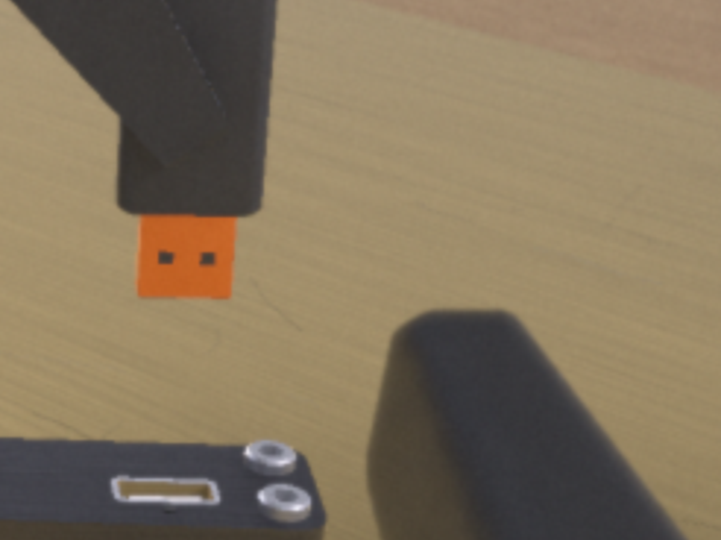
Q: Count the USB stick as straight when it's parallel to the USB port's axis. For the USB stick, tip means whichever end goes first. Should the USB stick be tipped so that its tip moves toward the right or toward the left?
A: Its tip should move toward the left.
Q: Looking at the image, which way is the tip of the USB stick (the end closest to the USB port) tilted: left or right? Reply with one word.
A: right
